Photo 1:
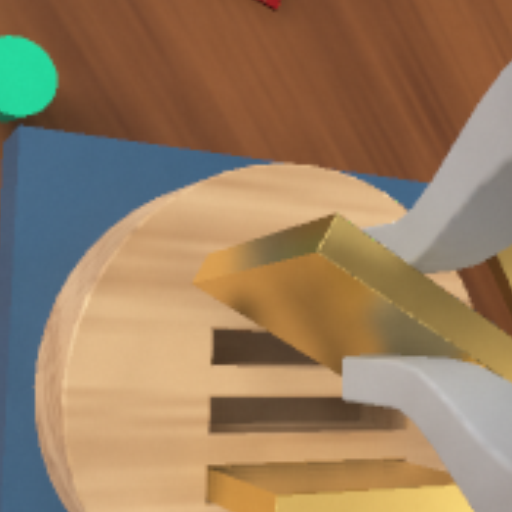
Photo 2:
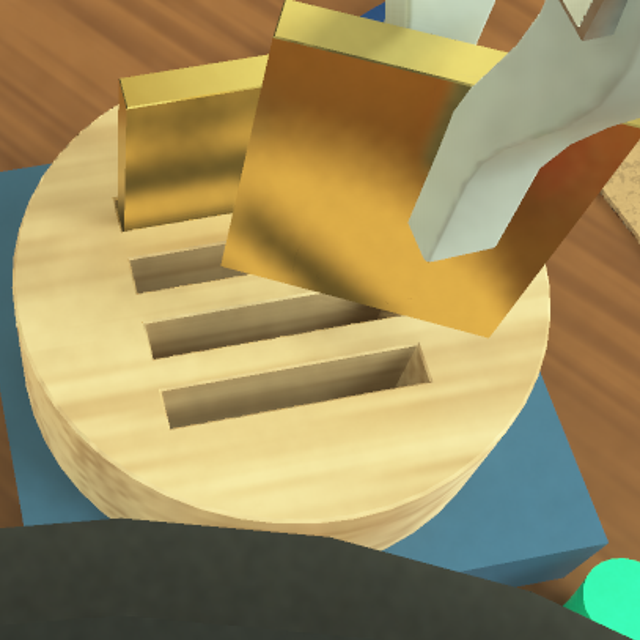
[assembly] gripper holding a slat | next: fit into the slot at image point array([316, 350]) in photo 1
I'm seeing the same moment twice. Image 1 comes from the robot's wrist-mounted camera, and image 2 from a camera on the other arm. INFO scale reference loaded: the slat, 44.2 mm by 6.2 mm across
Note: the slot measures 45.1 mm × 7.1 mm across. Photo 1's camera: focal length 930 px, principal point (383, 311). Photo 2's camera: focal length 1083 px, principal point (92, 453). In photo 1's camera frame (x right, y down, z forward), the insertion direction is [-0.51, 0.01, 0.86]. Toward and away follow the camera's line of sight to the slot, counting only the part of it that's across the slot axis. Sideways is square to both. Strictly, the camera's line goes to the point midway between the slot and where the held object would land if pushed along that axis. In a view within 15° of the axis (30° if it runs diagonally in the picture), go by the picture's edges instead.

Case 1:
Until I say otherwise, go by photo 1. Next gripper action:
Swing the slat's back end 2.5° toward the bottom of the picture, pivoting on its leading end. Twist it 27.9° anticlockwise, as seen from its back end. Shift the slat 4 mm toward the bottom of the picture and 11 mm away from the viewer. Then slide it straight in.
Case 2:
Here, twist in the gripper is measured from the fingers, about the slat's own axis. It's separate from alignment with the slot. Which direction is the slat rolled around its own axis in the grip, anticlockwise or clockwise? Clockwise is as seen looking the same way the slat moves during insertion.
clockwise
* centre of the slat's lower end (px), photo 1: (296, 330)
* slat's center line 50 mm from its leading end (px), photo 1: (441, 317)
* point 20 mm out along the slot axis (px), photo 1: (364, 352)
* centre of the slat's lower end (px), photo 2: (356, 286)
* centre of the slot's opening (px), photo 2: (275, 318)
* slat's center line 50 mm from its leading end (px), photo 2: (455, 74)
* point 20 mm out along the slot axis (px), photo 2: (293, 252)
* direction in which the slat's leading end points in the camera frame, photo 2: [-0.01, 0.36, 0.93]
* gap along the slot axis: 13 mm
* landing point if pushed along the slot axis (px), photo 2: (341, 326)
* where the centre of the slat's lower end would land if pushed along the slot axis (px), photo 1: (269, 329)
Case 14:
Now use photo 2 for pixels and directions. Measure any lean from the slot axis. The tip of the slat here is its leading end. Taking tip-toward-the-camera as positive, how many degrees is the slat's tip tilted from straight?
-1.7 degrees
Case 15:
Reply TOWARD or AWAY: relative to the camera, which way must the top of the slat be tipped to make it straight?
AWAY
